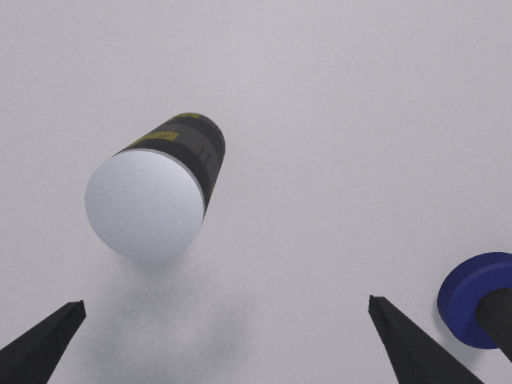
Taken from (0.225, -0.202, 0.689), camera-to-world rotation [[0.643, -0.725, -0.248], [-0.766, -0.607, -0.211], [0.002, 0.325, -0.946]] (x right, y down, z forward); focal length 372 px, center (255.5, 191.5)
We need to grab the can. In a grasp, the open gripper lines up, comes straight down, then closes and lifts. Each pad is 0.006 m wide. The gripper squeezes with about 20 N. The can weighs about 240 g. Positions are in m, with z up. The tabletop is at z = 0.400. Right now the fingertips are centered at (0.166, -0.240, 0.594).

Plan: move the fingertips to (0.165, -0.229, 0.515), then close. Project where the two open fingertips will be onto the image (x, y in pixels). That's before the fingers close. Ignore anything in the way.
(134, 199) and (306, 196)

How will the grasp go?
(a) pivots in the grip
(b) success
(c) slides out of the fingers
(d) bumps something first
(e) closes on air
d
